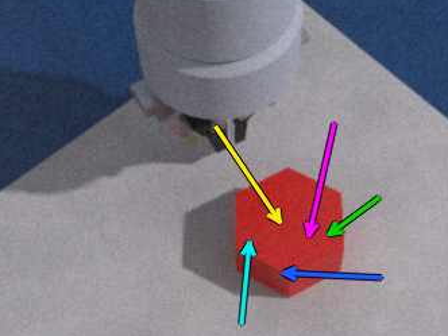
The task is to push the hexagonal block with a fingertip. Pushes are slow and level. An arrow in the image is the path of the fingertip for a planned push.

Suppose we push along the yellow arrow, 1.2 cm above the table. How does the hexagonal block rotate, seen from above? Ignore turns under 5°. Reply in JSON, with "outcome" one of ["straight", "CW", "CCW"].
{"outcome": "straight"}
